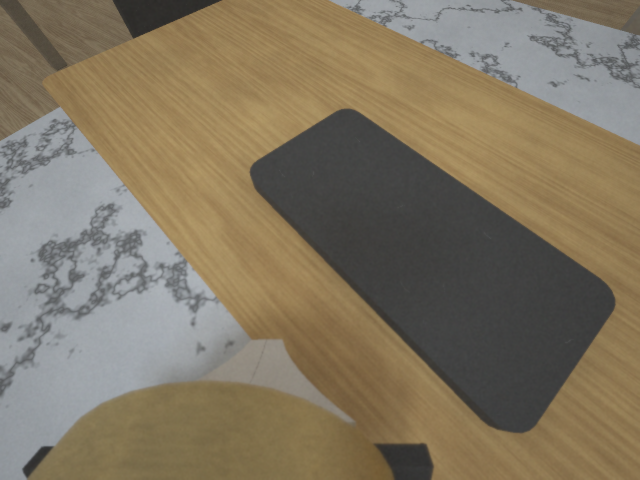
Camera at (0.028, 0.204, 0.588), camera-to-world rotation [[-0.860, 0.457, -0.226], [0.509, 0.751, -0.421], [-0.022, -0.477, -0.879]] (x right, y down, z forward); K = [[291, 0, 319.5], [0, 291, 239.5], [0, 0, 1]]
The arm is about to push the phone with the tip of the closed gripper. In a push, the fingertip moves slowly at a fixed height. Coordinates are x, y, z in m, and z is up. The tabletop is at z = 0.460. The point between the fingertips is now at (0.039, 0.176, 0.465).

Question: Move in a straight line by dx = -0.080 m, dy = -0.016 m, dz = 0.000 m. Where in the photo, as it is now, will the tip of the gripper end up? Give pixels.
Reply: (400, 229)

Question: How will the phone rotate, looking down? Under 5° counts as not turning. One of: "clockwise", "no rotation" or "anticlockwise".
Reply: no rotation
